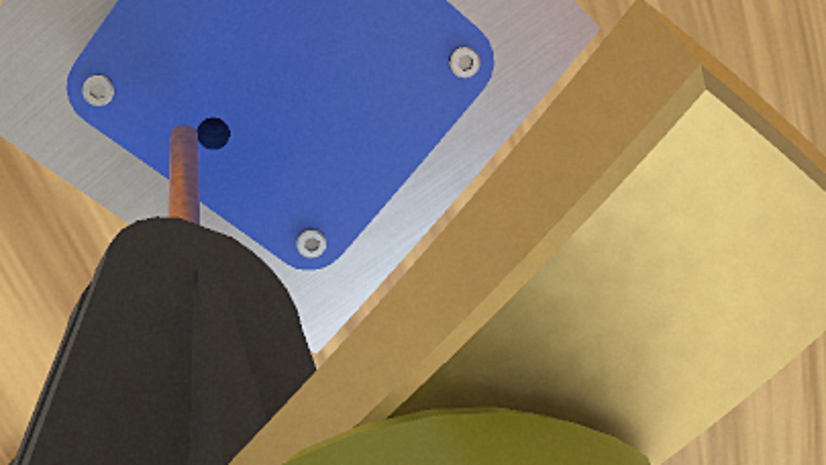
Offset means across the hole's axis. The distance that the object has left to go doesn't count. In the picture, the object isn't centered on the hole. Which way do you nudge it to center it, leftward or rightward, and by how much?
Rightward, 4 mm
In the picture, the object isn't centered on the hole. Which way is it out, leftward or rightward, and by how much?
Leftward, 4 mm
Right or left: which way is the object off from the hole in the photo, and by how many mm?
Left, 4 mm
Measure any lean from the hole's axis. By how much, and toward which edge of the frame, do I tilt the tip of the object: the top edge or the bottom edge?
20° toward the bottom edge
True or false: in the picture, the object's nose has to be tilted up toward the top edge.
False
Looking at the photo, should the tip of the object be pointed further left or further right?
It should be pointed further right.
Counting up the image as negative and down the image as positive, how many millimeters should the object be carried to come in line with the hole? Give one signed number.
+2 mm
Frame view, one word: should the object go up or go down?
down
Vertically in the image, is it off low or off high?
High
